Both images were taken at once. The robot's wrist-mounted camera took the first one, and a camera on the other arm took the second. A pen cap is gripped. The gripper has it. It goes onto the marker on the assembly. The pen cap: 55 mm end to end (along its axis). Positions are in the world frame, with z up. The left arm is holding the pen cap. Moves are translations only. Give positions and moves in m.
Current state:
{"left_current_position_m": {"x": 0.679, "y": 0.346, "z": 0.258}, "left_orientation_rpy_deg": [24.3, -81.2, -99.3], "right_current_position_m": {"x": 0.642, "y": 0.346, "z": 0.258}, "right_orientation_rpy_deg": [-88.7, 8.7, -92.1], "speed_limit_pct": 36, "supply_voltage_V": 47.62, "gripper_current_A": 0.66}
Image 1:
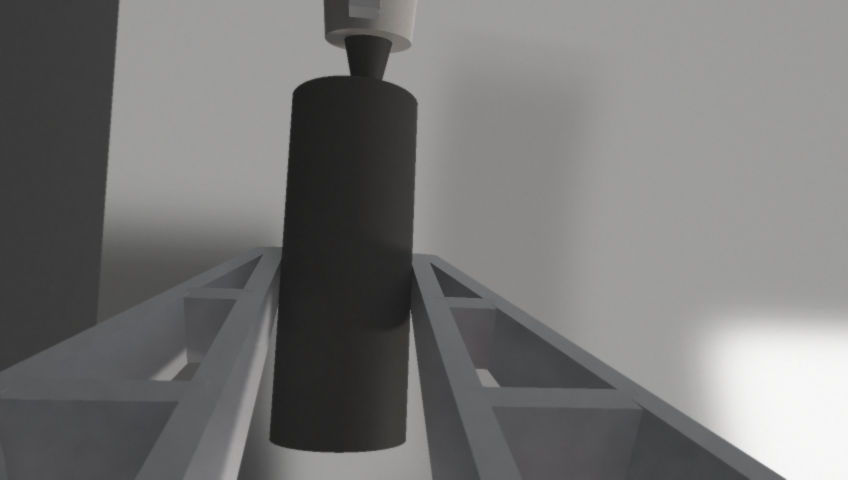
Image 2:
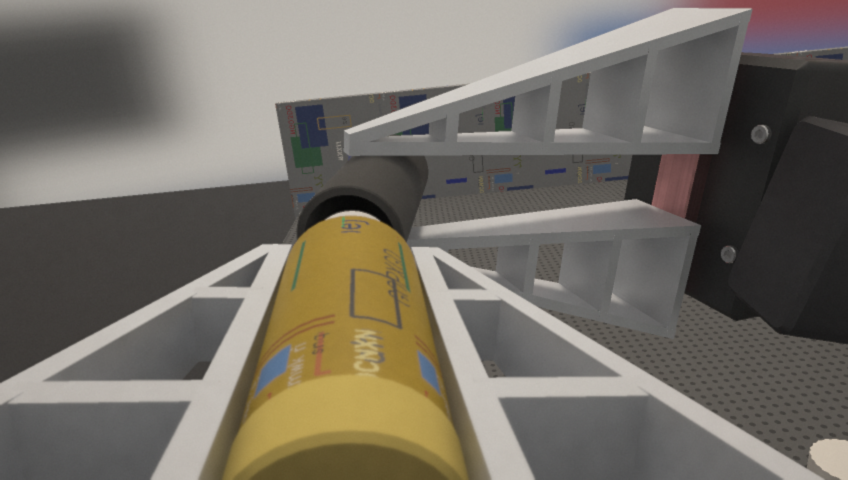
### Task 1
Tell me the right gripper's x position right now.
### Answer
0.642 m
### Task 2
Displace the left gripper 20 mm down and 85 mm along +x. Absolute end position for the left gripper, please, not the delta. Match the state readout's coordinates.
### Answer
{"x": 0.764, "y": 0.346, "z": 0.238}
